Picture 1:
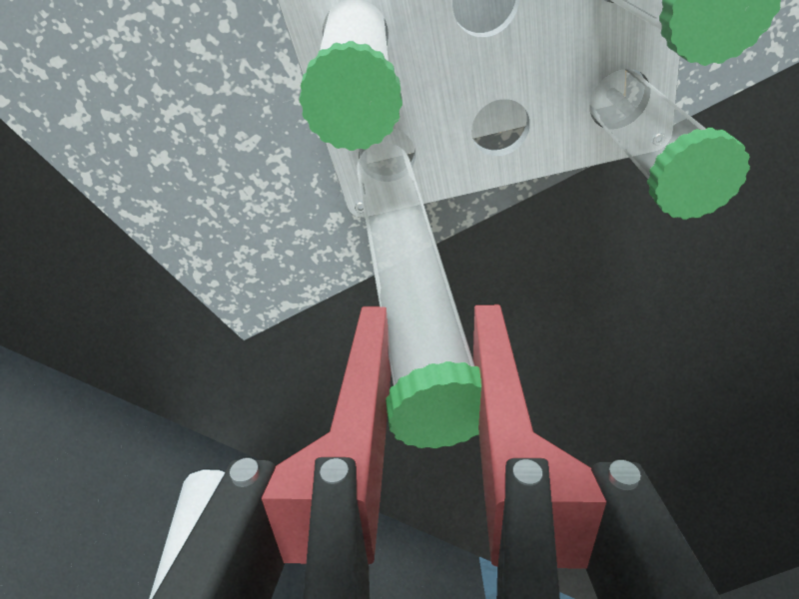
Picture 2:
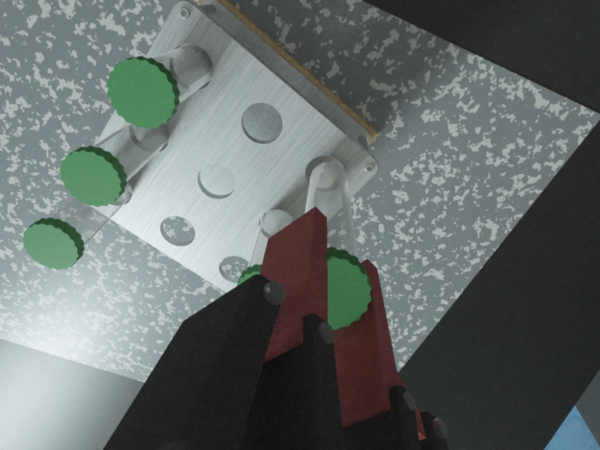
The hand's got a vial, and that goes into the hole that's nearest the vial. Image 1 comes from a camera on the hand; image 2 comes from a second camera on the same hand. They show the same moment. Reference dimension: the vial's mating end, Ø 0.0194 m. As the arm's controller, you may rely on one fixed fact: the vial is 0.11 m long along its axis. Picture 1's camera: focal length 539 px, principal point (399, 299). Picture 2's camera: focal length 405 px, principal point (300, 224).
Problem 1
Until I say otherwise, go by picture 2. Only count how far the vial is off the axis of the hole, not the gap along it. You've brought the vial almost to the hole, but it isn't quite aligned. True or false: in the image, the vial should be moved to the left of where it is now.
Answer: True
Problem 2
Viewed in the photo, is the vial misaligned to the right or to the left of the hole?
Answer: Right
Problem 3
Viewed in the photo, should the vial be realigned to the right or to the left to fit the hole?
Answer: Left
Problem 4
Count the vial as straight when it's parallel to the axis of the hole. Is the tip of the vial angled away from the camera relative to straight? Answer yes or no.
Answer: yes
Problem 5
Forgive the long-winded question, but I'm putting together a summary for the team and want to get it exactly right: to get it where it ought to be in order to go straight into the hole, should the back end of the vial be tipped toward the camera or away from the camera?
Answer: Away
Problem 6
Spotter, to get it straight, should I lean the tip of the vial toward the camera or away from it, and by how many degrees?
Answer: Toward the camera, 7°
